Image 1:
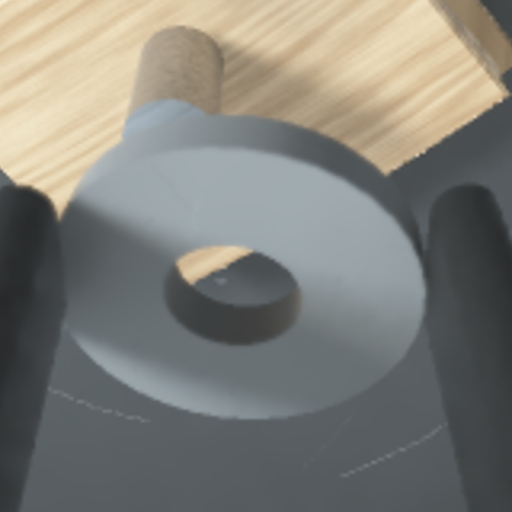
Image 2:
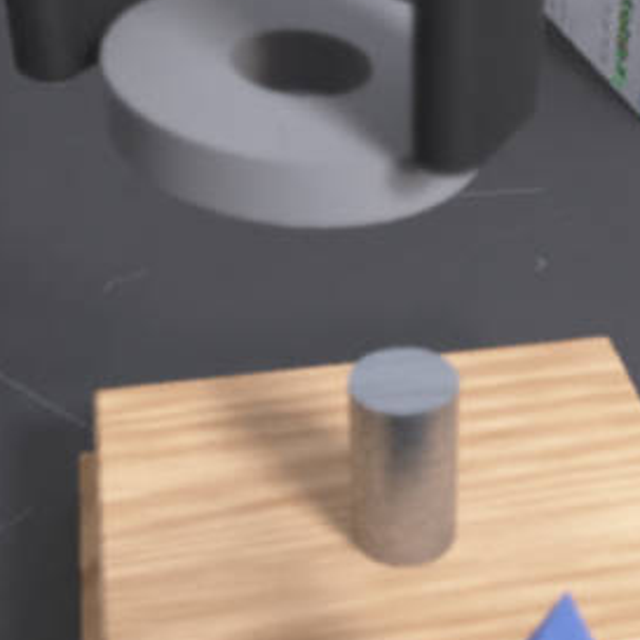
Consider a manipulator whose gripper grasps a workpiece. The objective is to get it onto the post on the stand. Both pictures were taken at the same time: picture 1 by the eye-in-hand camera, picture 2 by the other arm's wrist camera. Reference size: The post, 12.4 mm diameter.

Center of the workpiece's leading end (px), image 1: (240, 258)
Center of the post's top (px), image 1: (170, 139)
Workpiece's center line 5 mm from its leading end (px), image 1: (234, 288)
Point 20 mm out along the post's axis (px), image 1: (157, 228)
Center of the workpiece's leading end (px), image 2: (299, 124)
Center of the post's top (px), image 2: (403, 380)
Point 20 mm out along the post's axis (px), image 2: (402, 221)
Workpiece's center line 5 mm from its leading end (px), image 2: (301, 77)
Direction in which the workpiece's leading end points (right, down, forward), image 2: [-0.15, 0.75, 0.65]
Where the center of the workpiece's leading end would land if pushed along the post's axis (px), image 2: (313, 376)
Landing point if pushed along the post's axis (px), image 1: (243, 116)
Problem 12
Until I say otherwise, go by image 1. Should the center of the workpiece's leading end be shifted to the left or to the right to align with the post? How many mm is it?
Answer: 8.9 mm left
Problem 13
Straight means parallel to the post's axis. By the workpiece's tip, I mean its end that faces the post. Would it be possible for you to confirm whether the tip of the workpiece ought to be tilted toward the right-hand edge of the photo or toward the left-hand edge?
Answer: It ought to be tilted toward the left-hand edge.
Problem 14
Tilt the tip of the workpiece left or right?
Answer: Left
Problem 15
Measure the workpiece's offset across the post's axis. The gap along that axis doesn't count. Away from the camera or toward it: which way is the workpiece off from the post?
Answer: toward
